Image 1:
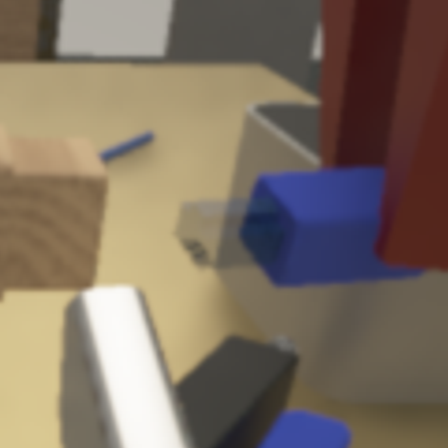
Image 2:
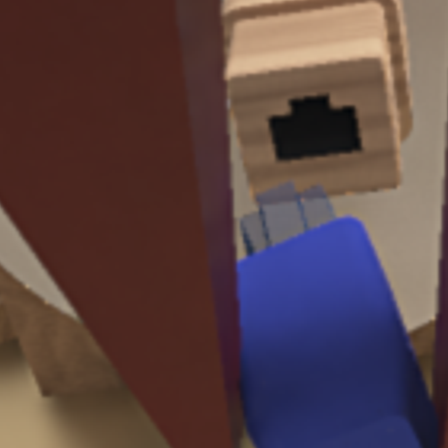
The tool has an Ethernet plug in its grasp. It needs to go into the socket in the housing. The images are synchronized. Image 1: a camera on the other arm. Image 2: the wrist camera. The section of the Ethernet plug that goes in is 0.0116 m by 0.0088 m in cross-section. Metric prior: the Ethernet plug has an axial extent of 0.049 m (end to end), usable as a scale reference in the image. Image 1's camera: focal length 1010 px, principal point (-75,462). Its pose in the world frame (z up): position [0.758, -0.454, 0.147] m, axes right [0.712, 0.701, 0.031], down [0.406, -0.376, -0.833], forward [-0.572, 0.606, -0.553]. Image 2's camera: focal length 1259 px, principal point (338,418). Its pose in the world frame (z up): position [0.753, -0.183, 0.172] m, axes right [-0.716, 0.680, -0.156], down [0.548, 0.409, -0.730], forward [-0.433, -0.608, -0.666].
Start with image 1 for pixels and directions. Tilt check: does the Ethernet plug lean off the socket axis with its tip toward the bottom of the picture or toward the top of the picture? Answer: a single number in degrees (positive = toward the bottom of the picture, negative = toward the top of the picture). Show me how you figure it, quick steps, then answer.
Tip at (189,235)
30 mm back along its center line: (342,226)
If it were straight, that would be at (355,239)
The difference has a component of 13.1 px toward the top of the picture
At about 5.71 px/mm, that's 13.1 / 5.71 = 2.3 mm
Its tail end leans asin(2.3 / 30) = 4° that way, so its tip points toward the bottom of the picture
=> 4
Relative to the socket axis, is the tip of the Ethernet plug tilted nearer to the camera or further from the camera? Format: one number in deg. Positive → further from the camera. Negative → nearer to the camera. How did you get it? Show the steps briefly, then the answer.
Tip at (189,235)
30 mm back along its center line: (342,226)
If it were straight, that would be at (355,239)
The difference has a component of 12.4 px further from the camera
At about 2.41 px/mm, that's 12.4 / 2.41 = 5.1 mm
Its tail end leans asin(5.1 / 30) = 10° that way, so its tip points nearer to the camera
=> -10
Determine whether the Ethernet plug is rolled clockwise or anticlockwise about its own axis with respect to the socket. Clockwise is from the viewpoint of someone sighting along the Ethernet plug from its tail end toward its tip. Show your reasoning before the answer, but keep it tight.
Across its tip, its midline runs from (183,256) to (195,214)
Matched to the socket, that would run from (185,259) to (193,211)
So it's rolled about 12° anticlockwise
=> Anticlockwise
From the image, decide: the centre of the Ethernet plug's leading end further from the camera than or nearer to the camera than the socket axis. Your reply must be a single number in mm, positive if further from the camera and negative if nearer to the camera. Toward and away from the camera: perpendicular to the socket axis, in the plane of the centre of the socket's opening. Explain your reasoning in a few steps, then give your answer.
Image 1: tip at (189,235), socket at (92,214)
Image 2: tip at (289,220), socket at (315,134)
Let g be the gap along the axis, d the offset away from image 1's camera, and s the offset downward in image 1
s ≈ 3.3 mm
In image 1 it looks 17.3 mm out along the axis: 0.98 g - 0.19 d = 17.3
In image 2 it looks -2.8 mm across the axis (right is positive): 0.99 d - 0.14 s = -2.8
Solving: g = 17.2 mm, d = -2.4 mm
=> -2.4
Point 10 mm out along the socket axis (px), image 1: (147,215)
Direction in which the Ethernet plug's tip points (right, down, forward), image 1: [-0.98, 0.10, -0.18]
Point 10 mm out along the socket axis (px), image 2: (313,172)
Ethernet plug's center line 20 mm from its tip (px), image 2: (313,307)
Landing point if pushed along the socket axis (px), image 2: (294,151)
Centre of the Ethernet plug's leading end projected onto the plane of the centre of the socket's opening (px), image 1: (93,233)
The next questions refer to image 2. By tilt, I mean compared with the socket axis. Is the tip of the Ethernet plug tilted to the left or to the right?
The tip is tilted to the left.
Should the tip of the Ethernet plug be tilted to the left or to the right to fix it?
The tip should be tilted to the right.
